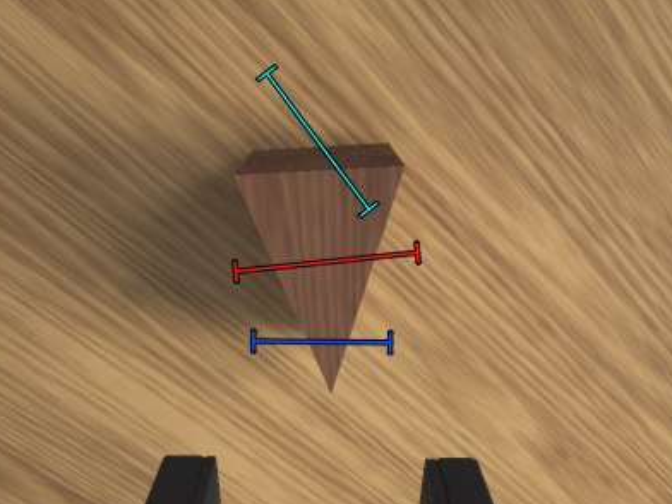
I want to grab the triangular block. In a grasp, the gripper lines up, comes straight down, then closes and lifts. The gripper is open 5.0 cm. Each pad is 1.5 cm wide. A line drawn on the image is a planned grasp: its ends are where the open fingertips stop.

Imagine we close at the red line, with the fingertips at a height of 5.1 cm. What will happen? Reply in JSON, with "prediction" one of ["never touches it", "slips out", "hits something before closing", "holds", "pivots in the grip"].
{"prediction": "never touches it"}
